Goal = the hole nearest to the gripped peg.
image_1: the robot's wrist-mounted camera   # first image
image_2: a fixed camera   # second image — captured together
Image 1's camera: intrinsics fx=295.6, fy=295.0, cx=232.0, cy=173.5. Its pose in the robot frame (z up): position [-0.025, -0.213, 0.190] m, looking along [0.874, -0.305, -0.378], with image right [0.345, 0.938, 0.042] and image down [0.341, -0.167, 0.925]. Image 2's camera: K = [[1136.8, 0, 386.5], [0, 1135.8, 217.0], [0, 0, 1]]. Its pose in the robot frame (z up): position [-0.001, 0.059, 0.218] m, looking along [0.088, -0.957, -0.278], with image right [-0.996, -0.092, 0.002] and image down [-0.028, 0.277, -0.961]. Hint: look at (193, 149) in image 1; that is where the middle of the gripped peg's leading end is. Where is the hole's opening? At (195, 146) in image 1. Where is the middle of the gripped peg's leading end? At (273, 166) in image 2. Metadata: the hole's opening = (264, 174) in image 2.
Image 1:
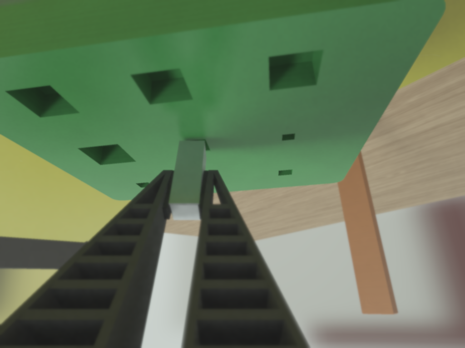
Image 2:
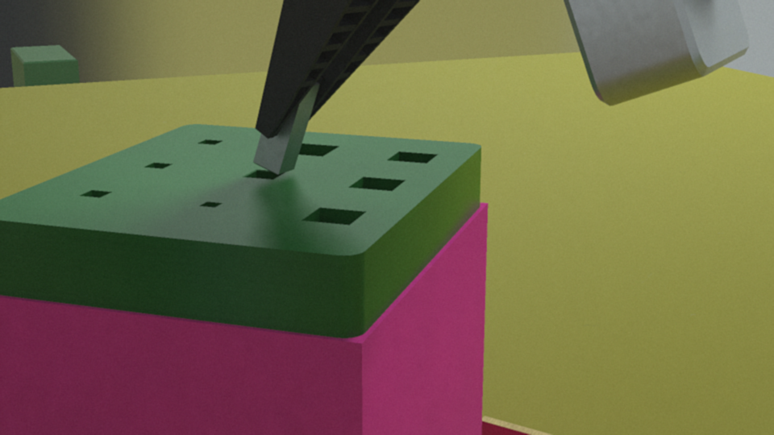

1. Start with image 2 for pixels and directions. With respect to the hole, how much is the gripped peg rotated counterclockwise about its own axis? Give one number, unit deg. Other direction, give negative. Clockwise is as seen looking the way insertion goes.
-8

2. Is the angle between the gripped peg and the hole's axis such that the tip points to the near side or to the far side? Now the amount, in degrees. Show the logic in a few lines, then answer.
Tip at (273, 166)
10 mm back along its center line: (282, 135)
If it were straight, that would be at (272, 132)
The difference has a component of 0.9 px to the near side
At about 0.72 px/mm, that's 0.9 / 0.72 = 1.2 mm
Its tail end leans asin(1.2 / 10) = 7° that way, so its tip points to the far side
Answer: Far side, 7 degrees

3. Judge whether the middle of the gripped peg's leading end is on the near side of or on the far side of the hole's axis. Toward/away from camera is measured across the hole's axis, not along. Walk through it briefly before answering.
Image 2: tip at (273, 166), hole at (264, 174)
Image 1: tip at (193, 149), hole at (195, 146)
Let g be the gap along the axis, d the offset away from image 2's camera, and s the offset to the right in image 2
s ≈ 2.7 mm
In image 2 it looks 2.2 mm out along the axis: 0.97 g + 0.24 d = 2.2
In image 1 it looks -0.8 mm across the axis (right is positive): -0.78 d - 0.62 s = -0.8
Solving: g = 2.5 mm, d = -1.1 mm
Answer: Near side

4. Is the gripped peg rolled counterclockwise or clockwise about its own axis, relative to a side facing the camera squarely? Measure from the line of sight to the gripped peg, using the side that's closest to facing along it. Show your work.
Across its tip, its midline runs from (260, 160) to (286, 172)
Square to the camera, that would run from (258, 162) to (288, 171)
So it's rolled about 26° clockwise
Answer: Clockwise

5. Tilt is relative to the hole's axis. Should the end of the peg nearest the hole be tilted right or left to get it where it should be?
right

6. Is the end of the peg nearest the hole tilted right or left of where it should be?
left
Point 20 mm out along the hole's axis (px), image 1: (195, 197)
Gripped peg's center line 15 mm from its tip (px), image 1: (189, 180)
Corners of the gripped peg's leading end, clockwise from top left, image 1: (179, 140), (204, 140), (206, 157), (182, 157)
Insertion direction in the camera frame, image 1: [-0.04, -0.92, 0.38]
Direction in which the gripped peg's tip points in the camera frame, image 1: [0.00, -0.76, 0.65]
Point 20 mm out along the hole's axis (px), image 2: (262, 106)
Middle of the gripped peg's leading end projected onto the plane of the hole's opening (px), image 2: (273, 175)
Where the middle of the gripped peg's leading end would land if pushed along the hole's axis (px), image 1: (193, 142)

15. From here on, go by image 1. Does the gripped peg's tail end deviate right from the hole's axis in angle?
No

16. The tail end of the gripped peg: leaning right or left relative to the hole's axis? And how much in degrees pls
Left, 4 degrees
